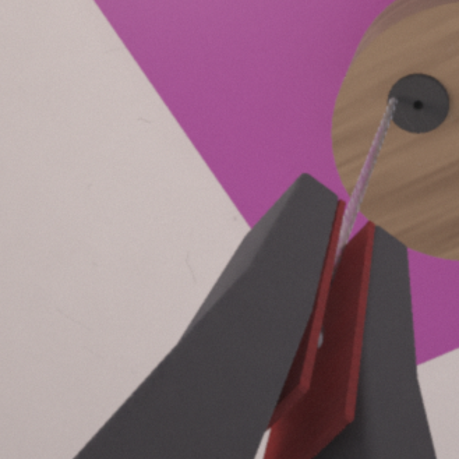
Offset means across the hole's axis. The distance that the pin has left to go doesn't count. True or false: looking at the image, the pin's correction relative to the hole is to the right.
True
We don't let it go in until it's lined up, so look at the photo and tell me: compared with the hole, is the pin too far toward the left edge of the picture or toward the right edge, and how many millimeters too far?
Toward the left edge, 5.8 mm
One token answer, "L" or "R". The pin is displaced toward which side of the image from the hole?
L
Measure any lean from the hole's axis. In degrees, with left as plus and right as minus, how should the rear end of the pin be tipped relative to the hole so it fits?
-4.0°
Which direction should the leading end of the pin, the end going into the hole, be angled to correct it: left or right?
left
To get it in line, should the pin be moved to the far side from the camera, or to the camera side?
To the far side from the camera, 1.4 mm.
